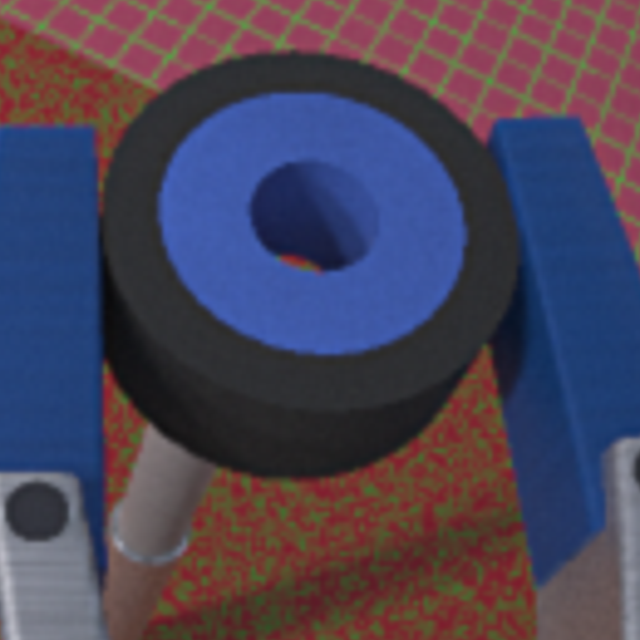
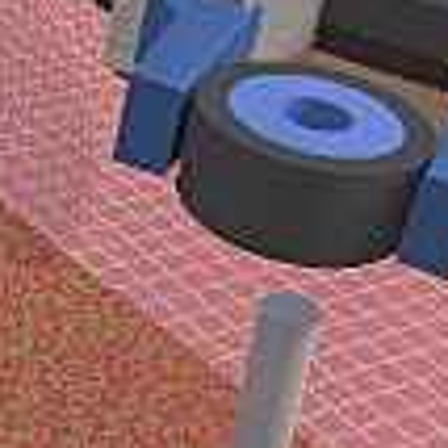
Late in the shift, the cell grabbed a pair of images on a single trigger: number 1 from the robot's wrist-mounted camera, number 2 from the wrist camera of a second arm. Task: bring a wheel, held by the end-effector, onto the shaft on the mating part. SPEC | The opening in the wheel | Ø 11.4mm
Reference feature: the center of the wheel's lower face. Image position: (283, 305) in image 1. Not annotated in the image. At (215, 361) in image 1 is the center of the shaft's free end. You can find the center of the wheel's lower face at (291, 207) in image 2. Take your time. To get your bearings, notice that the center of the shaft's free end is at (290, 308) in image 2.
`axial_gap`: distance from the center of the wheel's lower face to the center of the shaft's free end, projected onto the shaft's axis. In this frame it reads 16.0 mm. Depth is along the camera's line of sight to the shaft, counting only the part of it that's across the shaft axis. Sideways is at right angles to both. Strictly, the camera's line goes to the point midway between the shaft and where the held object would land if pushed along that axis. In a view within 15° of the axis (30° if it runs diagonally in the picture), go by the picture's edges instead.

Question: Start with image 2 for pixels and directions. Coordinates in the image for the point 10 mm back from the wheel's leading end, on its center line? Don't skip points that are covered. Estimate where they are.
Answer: (306, 150)
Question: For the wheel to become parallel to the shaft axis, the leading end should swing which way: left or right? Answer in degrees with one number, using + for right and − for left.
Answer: +3
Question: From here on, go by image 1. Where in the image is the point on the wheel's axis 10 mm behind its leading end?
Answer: (302, 252)
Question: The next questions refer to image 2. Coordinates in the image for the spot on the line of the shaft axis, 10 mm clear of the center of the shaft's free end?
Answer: (302, 254)
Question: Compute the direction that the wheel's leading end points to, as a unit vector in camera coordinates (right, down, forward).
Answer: [-0.15, 0.83, 0.53]
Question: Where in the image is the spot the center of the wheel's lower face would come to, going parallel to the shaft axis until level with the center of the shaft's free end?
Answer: (272, 294)
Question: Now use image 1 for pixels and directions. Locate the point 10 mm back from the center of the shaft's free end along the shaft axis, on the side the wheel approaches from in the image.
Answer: (232, 316)
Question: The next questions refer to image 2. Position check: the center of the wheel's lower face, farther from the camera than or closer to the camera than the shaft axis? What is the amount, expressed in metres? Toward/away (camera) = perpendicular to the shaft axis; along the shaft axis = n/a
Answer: 0.0028 m farther
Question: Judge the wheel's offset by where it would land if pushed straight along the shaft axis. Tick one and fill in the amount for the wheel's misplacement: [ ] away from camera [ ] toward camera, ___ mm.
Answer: Away from camera, 2.8 mm
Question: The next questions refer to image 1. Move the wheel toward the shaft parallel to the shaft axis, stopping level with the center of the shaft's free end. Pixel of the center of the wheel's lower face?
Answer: (251, 379)
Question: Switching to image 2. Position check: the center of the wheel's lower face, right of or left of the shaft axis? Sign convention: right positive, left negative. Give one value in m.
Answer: -0.0032
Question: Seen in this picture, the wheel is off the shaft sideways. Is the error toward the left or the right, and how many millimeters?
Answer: Toward the left, 3.2 mm
